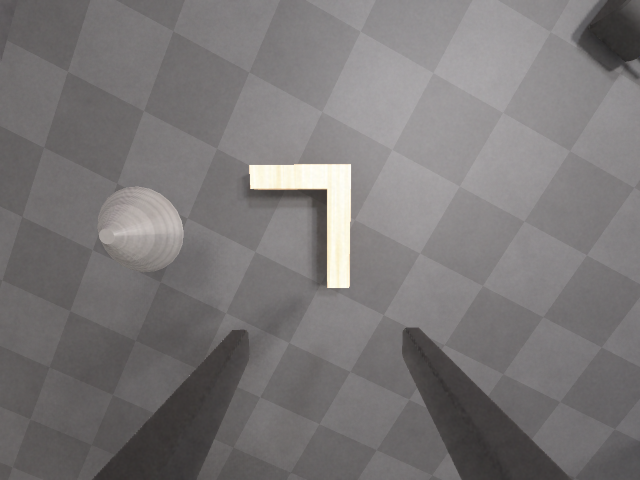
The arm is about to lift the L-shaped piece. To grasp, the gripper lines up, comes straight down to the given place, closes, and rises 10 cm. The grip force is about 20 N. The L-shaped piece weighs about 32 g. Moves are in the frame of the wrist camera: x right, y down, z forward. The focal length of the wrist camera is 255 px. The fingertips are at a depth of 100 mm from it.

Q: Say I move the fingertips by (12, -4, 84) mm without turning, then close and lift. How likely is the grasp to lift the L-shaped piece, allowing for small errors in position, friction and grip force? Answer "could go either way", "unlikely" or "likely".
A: could go either way

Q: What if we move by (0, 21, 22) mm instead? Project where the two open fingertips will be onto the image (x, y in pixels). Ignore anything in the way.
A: (261, 369) and (387, 367)

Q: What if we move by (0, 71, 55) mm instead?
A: (274, 423) and (373, 422)
